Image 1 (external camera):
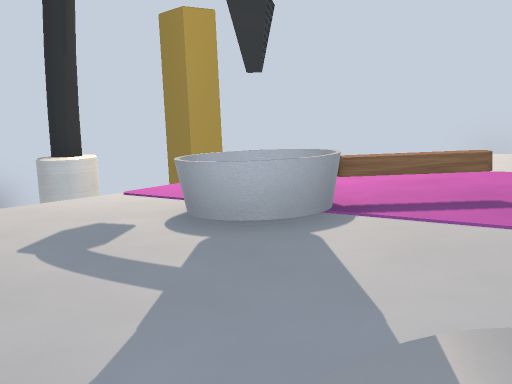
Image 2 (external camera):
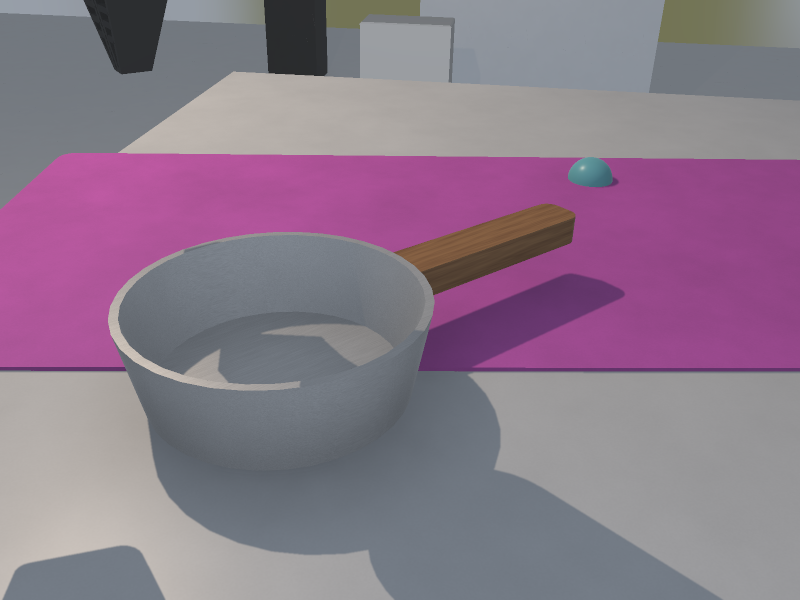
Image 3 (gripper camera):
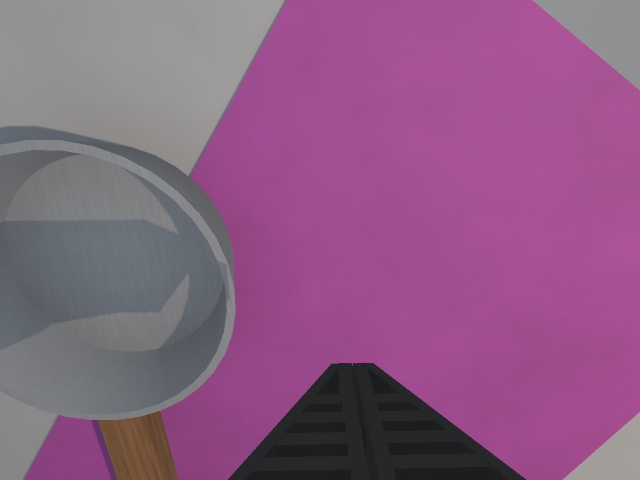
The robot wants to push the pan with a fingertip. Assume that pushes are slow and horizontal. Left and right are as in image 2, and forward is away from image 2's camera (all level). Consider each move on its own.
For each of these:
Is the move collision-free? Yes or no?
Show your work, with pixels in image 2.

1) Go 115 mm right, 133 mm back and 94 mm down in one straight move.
Path of the gripper's tip: [133, 70] to [395, 447]
Height above the table: 107 mm to 14 mm
After 169 mm, a finger hits the pan at [382, 356].
Answer: No

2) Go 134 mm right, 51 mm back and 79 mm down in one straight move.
Path of the gripper's tip: [133, 70] to [442, 293]
Height above the table: 107 mm to 29 mm
After 141 mm, a finger hits the pan at [406, 261].
Answer: No
